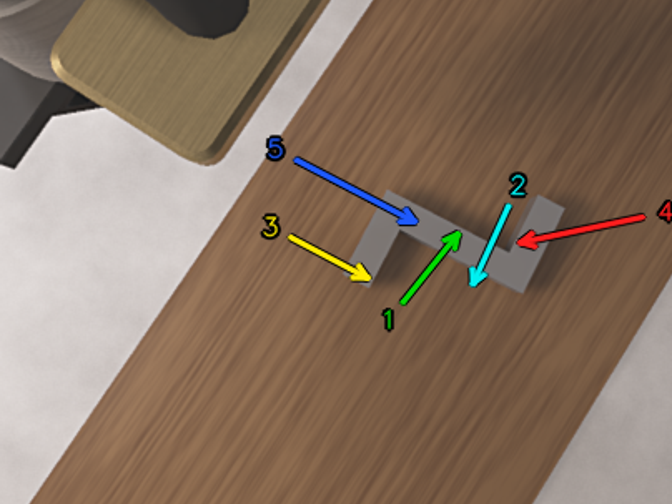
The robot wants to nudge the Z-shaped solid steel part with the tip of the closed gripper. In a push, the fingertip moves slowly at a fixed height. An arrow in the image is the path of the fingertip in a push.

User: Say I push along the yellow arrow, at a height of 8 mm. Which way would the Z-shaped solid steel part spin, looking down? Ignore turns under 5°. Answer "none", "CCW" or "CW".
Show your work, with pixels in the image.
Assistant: The push goes from [290, 237] to [367, 277].
In the image, it goes mostly right.
The center of mass is at [452, 241].
The push's line passes below the center of mass.
Pushing right, below the center of mass, turns it counterclockwise.
Answer: CCW
